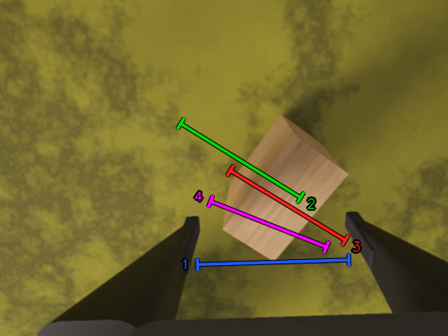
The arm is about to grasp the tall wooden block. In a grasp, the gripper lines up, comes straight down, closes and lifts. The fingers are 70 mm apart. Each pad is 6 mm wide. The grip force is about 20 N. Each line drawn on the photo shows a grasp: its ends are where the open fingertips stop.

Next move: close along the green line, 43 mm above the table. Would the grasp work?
No
